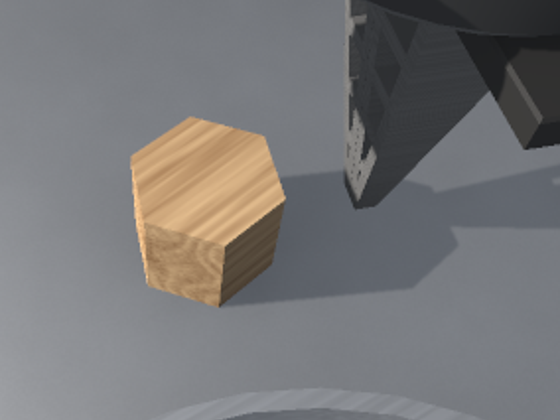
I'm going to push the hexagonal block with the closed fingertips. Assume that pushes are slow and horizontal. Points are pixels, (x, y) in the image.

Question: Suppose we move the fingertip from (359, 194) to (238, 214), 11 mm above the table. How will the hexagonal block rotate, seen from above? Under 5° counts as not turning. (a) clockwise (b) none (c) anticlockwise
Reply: b
